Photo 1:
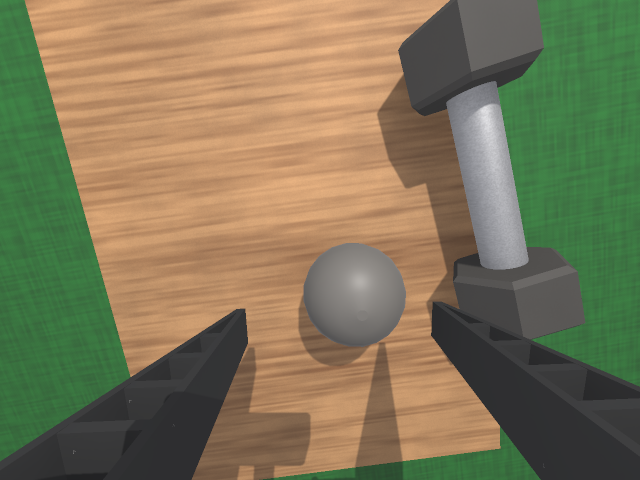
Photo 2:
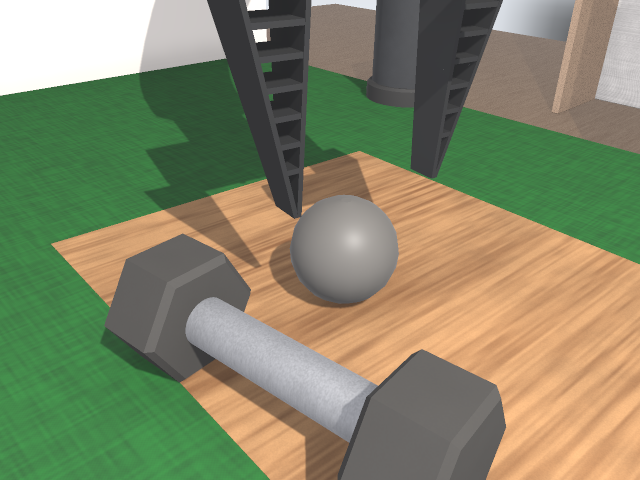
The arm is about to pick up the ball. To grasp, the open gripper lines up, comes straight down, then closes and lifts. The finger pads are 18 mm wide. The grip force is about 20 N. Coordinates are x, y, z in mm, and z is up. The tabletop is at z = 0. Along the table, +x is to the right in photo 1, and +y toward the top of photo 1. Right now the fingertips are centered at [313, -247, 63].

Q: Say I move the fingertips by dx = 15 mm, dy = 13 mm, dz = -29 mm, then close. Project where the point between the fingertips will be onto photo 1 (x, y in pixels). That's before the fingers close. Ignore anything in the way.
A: [359, 278]

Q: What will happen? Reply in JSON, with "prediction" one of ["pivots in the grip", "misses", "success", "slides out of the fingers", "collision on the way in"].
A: {"prediction": "success"}
